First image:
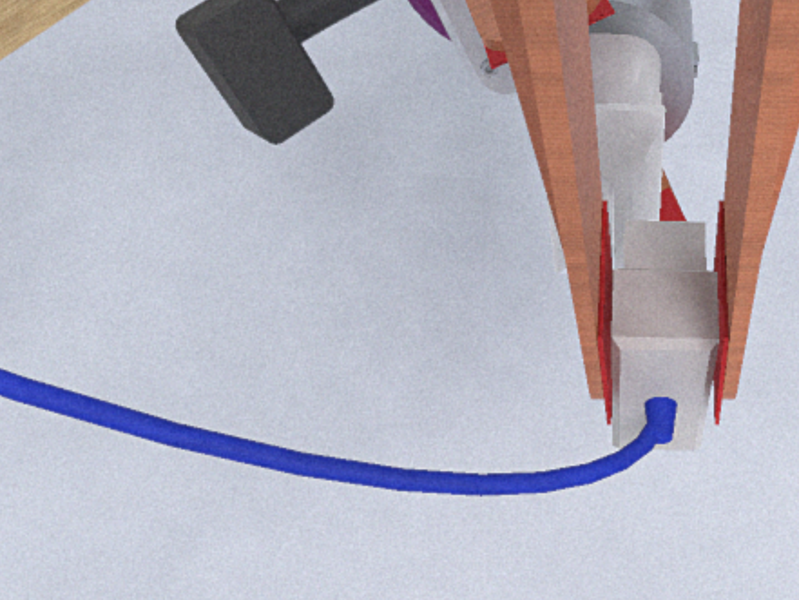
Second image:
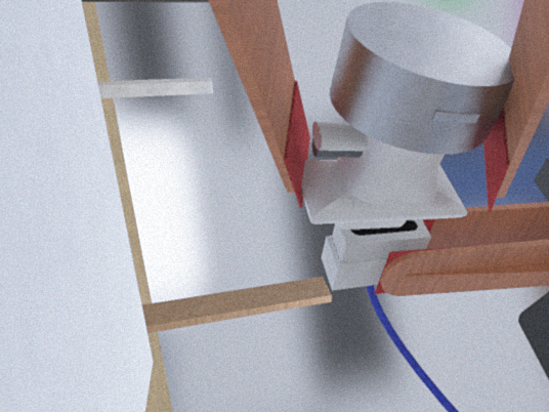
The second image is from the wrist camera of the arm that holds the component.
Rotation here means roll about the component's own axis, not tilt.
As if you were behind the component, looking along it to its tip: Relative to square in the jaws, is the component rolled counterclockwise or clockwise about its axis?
Counterclockwise
